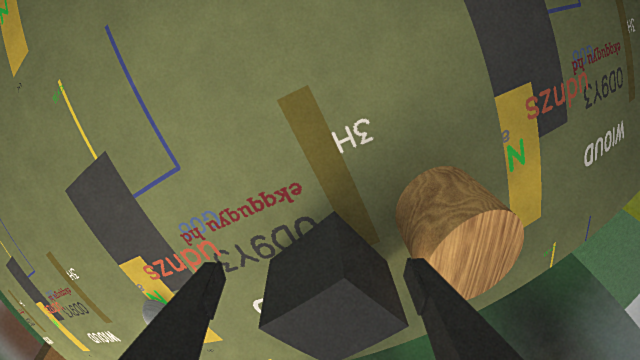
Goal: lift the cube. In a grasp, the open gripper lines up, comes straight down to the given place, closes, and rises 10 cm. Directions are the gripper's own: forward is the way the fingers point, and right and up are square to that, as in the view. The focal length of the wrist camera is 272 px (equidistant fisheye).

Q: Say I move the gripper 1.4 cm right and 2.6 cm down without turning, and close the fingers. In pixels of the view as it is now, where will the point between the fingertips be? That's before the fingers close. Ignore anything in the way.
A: (343, 307)

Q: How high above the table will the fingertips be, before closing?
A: 6.7 cm

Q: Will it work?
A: No.
